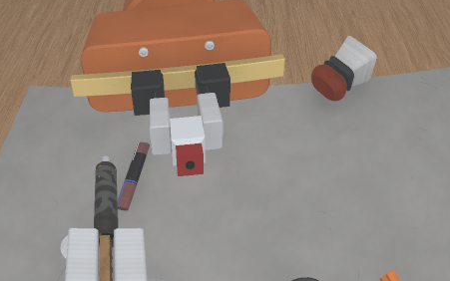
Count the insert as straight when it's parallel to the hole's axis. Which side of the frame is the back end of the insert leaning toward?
Right
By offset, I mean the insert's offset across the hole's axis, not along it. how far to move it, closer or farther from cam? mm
farther, 7.6 mm
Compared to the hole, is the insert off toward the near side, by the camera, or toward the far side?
Toward the near side, 7.6 mm.
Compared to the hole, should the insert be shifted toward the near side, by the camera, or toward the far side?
Toward the far side, 7.6 mm.
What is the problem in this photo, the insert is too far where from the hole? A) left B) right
A
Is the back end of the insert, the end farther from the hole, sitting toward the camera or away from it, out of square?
Away from it
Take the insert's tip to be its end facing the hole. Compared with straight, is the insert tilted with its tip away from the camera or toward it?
It's tilted with its tip toward the camera.
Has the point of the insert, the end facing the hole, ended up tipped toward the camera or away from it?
Toward the camera
